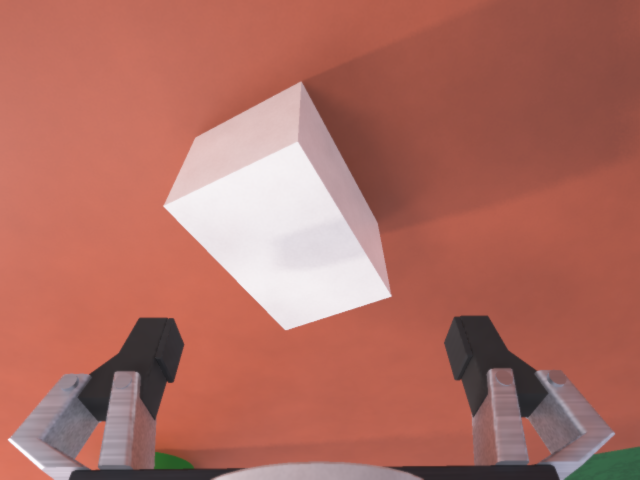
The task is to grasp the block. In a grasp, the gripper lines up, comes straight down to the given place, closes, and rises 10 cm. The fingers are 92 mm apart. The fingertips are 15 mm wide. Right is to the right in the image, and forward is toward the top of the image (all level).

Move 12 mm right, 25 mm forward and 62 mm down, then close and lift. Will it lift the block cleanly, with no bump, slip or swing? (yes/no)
no
